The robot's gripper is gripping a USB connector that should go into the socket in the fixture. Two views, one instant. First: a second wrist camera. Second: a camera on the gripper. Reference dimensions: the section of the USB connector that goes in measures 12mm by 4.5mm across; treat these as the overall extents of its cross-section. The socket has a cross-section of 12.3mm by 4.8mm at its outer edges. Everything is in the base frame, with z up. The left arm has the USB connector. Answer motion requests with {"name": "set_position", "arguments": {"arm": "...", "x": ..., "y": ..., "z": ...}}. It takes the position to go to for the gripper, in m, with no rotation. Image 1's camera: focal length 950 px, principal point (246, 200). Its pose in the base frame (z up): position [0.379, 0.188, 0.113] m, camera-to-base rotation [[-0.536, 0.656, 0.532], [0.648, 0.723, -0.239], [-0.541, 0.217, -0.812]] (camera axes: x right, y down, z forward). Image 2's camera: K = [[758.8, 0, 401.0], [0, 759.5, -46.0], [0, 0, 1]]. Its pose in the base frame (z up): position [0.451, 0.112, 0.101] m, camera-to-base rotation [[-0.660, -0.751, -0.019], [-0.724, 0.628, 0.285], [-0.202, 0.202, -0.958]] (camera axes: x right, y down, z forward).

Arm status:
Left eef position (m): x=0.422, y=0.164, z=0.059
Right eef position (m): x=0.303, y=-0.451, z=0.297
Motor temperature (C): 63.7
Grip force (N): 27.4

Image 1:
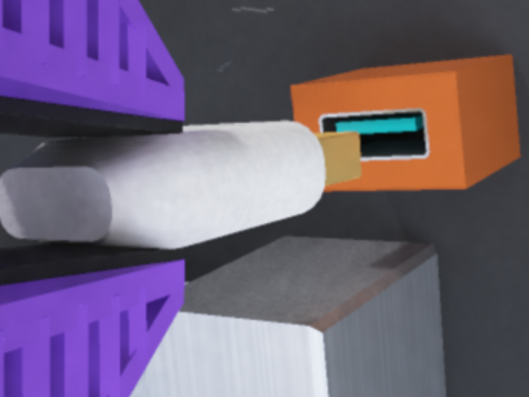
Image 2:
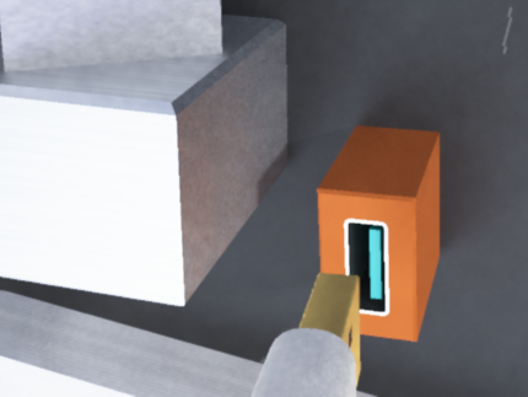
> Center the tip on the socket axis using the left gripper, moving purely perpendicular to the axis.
{"name": "set_position", "arguments": {"arm": "left", "x": 0.421, "y": 0.165, "z": 0.059}}
